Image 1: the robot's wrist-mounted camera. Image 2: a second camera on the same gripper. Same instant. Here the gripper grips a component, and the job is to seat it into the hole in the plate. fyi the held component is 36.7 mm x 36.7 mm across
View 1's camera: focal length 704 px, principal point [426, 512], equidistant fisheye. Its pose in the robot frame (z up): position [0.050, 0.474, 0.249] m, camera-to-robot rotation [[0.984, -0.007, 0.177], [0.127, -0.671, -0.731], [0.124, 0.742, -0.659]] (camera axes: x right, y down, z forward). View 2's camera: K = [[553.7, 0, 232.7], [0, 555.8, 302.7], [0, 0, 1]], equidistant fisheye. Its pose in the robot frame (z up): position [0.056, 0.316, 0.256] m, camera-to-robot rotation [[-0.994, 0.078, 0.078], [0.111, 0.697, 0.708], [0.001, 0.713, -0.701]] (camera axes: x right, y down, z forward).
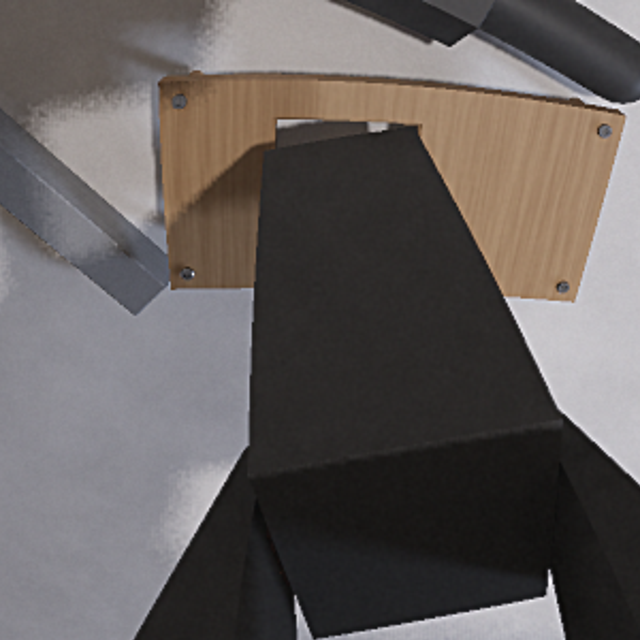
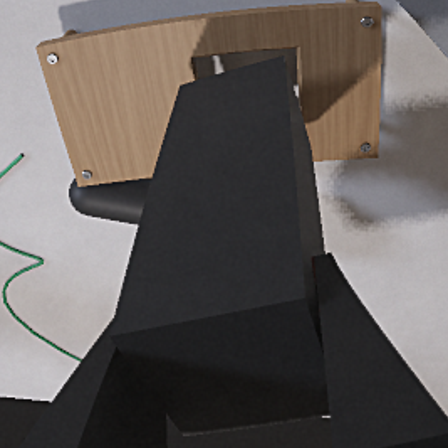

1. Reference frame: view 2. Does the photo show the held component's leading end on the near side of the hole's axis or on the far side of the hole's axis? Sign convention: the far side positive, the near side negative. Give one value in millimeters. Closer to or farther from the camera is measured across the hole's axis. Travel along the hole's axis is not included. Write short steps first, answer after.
View 2: leading end at [247, 115], hole at [250, 99]
View 1: leading end at [349, 203], hole at [342, 185]
Let g be the gap along the axis, d the offset away from view 2's camera, and s the offset to the right in view 2
s ≈ -1.3 mm
In view 2 it looks 5.8 mm out along the axis: 0.41 g + 0.91 d + 0.01 s = 5.8
In view 1 it looks 4.7 mm out along the axis: 0.37 g - 0.92 d - 0.16 s = 4.7
Solving: g = 13.2 mm, d = 0.4 mm
Answer: 0.4

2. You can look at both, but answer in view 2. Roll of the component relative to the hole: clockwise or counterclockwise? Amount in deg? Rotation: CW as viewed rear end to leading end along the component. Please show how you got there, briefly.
Across its leading end, its midline runs from [198, 129] to [298, 102]
Matched to the hole, that would run from [195, 120] to [300, 112]
So it's rolled about 12° counterclockwise
Answer: counterclockwise, 12°

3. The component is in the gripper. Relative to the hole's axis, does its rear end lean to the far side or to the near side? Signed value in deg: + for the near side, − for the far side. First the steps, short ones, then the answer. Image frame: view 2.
If it were straight, the component would be seen about 26° from end-on
It's seen about 27° from end-on
Its rear end leans 27 - 26 = 1° to the far side, so its leading end points to the near side
Answer: -1

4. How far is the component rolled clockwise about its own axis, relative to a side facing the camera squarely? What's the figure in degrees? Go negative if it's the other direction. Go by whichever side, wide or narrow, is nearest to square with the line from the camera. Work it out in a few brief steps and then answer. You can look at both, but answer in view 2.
Across its leading end, its midline runs from [198, 129] to [298, 102]
Square to the camera, that would run from [195, 113] to [300, 119]
So it's rolled about 20° counterclockwise
Answer: -20

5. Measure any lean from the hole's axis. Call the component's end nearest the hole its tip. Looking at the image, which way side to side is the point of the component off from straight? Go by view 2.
Right
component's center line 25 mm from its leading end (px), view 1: [357, 245]
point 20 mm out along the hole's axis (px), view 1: [344, 214]
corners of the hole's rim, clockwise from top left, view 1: [275, 119], [418, 126], [403, 247], [272, 244]
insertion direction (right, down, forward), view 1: [-0.12, -0.74, 0.66]
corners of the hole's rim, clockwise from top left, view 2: [193, 58], [297, 48], [302, 138], [207, 146]
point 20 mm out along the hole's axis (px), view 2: [251, 123]
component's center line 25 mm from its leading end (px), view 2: [245, 151]
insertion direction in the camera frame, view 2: [0.00, -0.71, 0.70]
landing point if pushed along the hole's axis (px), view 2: [246, 100]
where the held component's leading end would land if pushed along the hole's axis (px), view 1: [347, 184]

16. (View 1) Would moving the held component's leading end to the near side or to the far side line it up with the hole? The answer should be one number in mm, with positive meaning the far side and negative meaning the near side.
0.1
